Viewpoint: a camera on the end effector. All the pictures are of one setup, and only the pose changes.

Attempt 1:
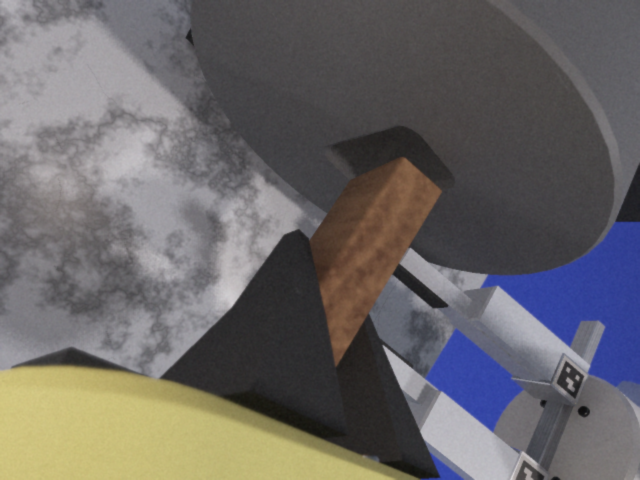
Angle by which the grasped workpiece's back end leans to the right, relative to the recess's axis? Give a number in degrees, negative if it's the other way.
-1

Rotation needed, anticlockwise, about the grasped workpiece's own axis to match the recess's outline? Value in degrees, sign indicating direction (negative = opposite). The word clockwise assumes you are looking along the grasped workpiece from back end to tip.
-12

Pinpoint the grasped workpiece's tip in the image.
(391, 184)

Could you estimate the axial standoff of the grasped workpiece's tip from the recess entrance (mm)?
3.3

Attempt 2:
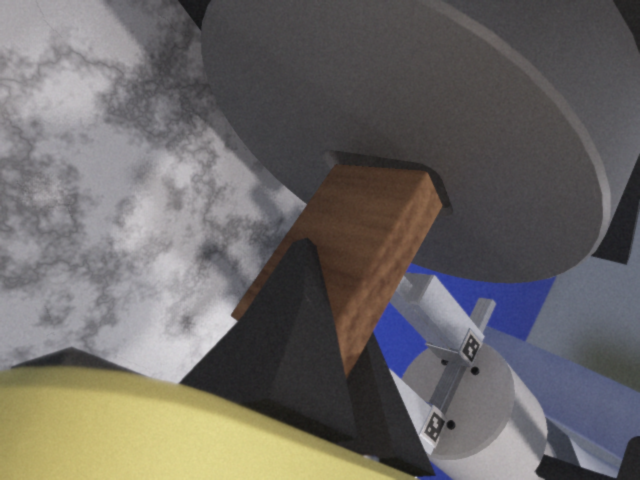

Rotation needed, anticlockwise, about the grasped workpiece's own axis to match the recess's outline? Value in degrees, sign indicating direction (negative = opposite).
-4

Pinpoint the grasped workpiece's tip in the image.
(385, 183)

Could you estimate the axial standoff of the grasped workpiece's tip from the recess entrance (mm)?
2.4

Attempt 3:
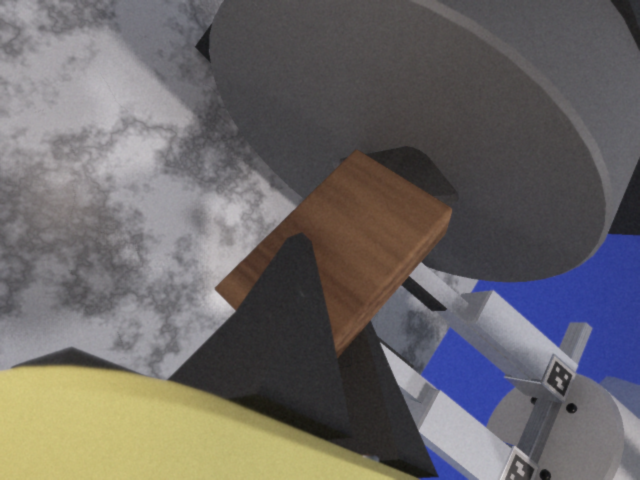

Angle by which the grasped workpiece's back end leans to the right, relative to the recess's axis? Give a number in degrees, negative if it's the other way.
-11

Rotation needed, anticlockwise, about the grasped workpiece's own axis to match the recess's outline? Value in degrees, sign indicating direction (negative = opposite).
+40

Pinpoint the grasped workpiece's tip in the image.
(400, 190)

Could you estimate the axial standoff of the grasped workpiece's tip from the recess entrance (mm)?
5.5
